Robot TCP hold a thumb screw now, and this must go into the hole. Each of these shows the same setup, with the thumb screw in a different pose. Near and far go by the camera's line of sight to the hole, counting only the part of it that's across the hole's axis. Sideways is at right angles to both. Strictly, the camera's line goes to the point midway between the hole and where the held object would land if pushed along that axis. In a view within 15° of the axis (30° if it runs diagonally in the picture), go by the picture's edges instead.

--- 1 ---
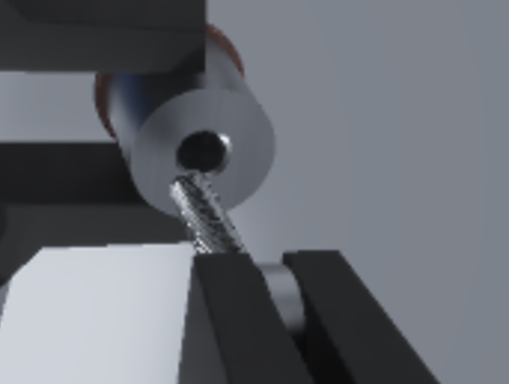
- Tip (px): (189, 188)
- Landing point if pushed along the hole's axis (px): (176, 158)
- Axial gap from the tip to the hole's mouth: 8.5 mm

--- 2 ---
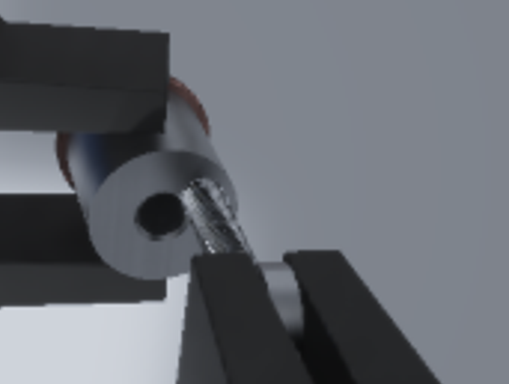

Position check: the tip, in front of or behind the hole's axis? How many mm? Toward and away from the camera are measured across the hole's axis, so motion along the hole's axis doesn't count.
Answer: In front, 1.7 mm

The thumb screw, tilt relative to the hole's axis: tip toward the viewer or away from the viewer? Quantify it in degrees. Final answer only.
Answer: Away, 2.8°
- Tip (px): (201, 194)
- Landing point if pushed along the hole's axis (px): (199, 190)
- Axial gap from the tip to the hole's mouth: 1.3 mm
